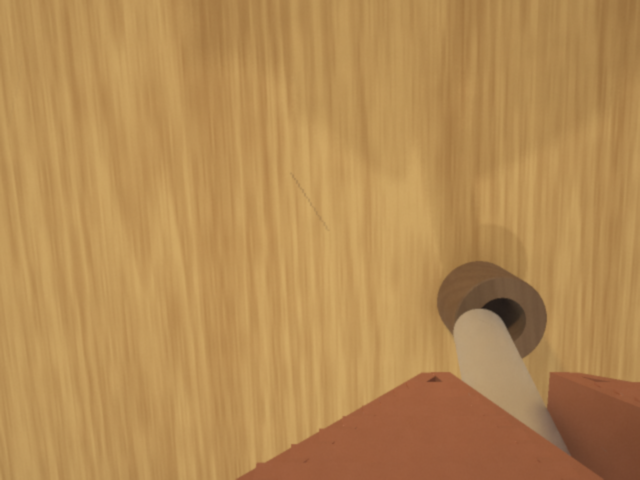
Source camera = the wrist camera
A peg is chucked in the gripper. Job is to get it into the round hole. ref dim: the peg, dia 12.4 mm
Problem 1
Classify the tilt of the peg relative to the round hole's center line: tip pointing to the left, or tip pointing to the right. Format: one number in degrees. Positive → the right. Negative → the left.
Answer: 11

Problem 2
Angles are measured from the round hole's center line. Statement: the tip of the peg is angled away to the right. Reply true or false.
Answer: true

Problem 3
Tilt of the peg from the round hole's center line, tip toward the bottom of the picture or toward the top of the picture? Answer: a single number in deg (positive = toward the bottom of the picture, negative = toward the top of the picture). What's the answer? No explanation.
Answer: 0

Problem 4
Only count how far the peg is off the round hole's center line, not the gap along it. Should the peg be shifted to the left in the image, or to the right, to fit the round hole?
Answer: It should be shifted to the right.

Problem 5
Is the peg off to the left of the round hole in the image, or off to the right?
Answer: It's off to the left.
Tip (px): (479, 333)
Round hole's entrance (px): (501, 321)
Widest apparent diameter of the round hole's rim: 51 px
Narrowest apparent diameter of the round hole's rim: 47 px
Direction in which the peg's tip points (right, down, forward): [0.20, -0.15, 0.97]
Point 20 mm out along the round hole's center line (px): (533, 351)
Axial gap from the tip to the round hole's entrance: 7.6 mm
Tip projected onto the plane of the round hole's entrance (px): (470, 323)
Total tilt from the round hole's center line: 11°
